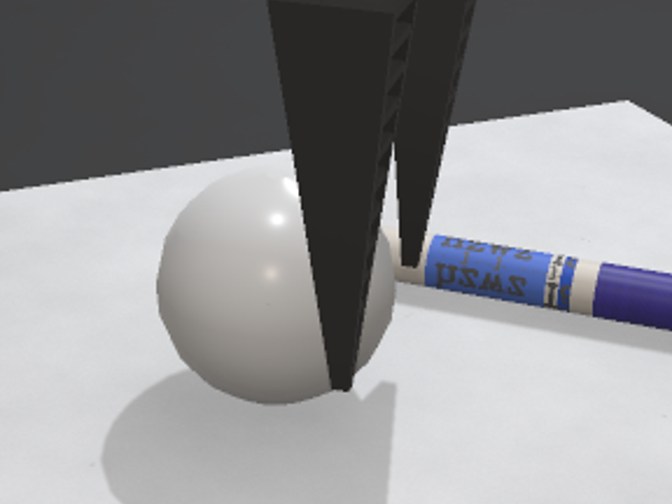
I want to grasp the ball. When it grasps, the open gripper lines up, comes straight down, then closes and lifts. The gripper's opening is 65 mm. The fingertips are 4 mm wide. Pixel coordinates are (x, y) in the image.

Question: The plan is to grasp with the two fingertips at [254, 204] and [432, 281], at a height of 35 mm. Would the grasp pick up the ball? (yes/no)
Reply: no
